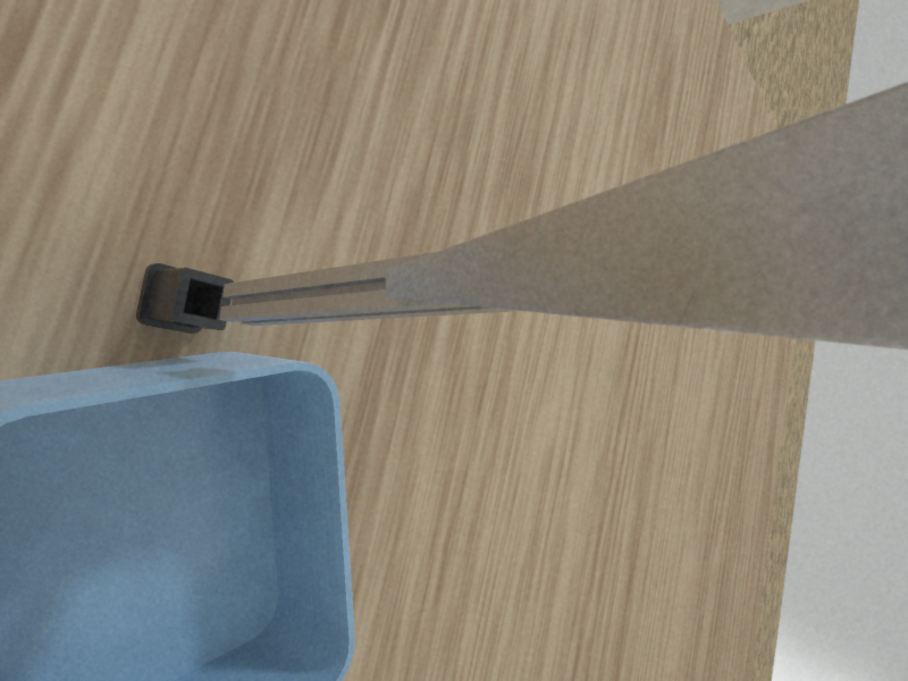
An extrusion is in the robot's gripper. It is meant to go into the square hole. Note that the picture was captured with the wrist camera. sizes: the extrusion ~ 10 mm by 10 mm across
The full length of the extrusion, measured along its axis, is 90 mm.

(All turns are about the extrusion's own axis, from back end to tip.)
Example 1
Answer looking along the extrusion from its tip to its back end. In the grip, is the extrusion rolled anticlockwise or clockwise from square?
Anticlockwise
